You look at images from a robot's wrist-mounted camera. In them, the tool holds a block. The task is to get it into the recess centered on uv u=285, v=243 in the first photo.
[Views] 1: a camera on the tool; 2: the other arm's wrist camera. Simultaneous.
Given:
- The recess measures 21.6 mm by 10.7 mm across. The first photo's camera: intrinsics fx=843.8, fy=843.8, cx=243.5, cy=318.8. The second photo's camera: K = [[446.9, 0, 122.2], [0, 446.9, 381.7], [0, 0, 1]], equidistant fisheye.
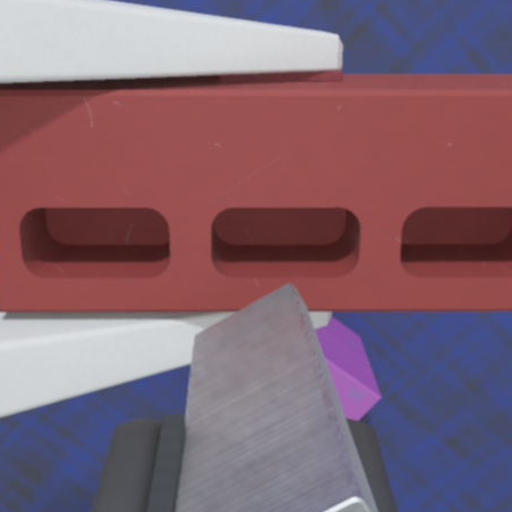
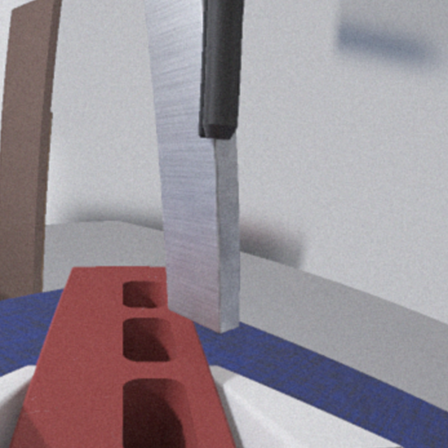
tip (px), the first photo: [250, 324]
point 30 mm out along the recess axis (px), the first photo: [299, 319]
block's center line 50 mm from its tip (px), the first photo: [268, 494]
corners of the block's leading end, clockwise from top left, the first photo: [191, 336], [291, 280], [309, 311], [210, 366]
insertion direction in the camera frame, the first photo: [-0.01, -0.37, 0.93]
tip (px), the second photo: [202, 317]
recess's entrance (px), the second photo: [148, 337]
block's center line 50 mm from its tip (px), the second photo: [187, 48]
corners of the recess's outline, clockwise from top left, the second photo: [122, 317], [168, 317], [179, 362], [122, 362]
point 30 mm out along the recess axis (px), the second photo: [151, 190]
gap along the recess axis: 6.7 mm
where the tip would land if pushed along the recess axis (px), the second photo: [199, 348]
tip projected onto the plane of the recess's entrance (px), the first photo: [250, 307]
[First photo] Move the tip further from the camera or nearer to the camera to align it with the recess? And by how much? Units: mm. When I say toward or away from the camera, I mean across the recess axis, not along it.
nearer, 9.4 mm
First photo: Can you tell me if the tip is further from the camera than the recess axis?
yes
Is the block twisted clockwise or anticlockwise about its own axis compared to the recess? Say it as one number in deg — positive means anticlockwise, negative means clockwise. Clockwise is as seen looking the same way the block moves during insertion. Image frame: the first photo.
29.6
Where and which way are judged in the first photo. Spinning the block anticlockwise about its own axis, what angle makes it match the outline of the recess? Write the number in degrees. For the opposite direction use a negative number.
-29.6
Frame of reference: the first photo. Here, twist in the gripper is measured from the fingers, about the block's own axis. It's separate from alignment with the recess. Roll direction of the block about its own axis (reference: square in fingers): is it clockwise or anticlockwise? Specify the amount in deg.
anticlockwise, 29.7°
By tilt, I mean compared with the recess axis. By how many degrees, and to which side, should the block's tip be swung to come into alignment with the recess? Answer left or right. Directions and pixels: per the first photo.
1.5 degrees, right
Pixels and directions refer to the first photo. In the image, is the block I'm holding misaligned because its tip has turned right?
No
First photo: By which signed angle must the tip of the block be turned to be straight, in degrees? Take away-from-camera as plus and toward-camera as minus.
-5.0°
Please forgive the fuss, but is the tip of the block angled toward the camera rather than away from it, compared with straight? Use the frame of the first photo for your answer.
No
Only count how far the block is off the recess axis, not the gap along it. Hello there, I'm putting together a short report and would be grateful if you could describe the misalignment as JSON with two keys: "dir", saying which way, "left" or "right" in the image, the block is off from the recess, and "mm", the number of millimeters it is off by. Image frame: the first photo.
{"dir": "left", "mm": 6.1}
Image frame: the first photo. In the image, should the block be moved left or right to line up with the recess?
Right
